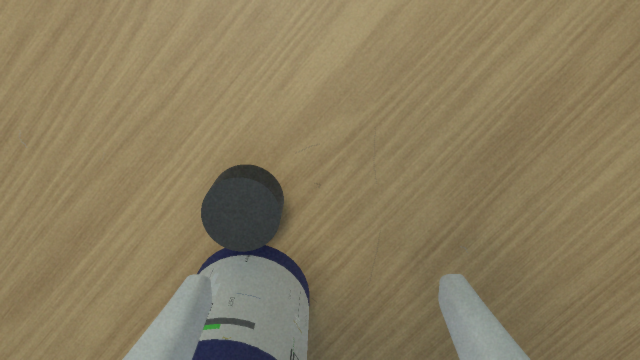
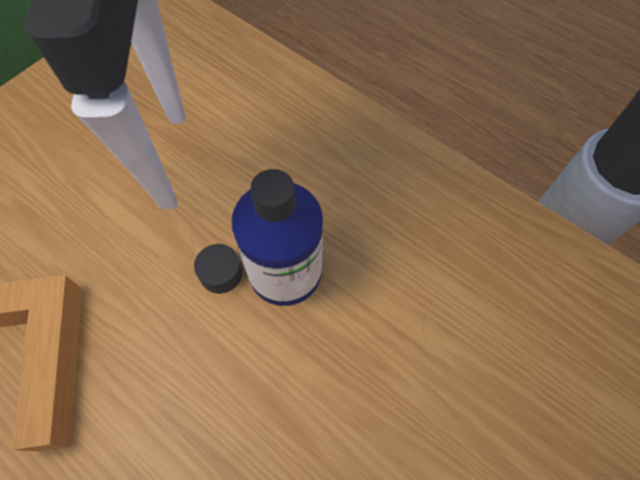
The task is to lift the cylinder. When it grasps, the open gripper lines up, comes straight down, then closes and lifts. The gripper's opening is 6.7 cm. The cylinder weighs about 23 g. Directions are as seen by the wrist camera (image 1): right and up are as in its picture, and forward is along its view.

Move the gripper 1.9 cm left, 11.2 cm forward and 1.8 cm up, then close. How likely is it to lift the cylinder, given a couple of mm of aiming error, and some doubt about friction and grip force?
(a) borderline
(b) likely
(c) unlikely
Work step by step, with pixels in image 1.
Open fingertips: (221, 208) and (351, 207)
Their height above the table: 0.6 cm
Way in: a finger hits the cylinder at (213, 212).
Answer: c
